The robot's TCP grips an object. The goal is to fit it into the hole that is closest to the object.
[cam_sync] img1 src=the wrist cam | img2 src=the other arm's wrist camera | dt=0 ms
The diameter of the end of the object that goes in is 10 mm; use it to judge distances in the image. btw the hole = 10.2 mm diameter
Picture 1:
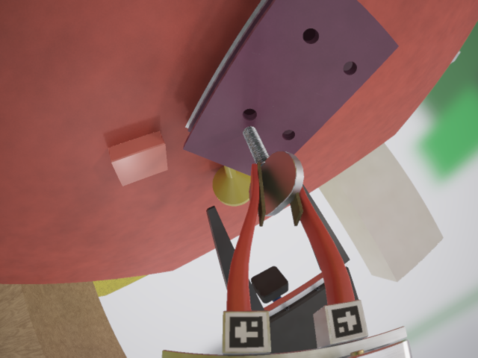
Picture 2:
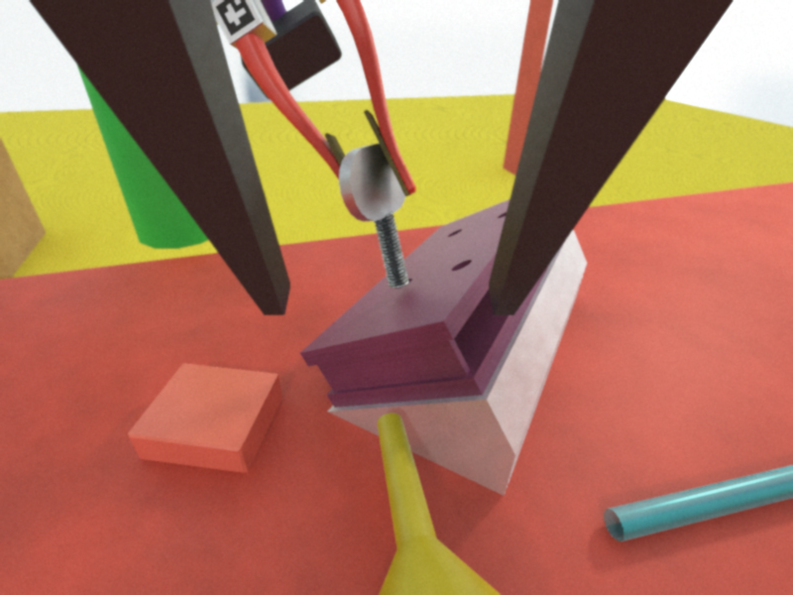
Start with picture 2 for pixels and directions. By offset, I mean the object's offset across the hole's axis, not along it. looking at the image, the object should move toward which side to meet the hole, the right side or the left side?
the right side
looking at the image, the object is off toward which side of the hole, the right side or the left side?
the left side
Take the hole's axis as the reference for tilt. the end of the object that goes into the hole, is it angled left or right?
left
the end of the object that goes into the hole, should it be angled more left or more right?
right
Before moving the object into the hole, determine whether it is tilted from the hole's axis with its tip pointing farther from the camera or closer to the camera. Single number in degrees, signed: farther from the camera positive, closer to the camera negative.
+6.9
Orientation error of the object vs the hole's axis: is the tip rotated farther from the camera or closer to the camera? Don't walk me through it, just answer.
Farther
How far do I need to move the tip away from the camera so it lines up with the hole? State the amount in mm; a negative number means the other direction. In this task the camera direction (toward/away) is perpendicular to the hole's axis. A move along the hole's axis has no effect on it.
+12
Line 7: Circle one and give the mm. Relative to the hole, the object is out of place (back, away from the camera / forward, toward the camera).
Forward, toward the camera, 12 mm
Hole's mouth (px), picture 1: (249,114)
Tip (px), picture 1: (249,131)
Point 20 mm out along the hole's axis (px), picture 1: (251,131)
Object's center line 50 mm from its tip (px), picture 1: (274,185)
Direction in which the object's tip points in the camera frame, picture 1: [-0.27, -0.77, 0.57]
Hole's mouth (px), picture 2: (403,283)
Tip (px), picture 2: (399,284)
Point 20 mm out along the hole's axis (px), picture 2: (384,249)
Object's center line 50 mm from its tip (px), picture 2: (375,179)
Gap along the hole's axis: 4 mm
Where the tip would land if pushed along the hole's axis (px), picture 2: (402,290)
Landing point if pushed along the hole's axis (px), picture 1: (248,128)
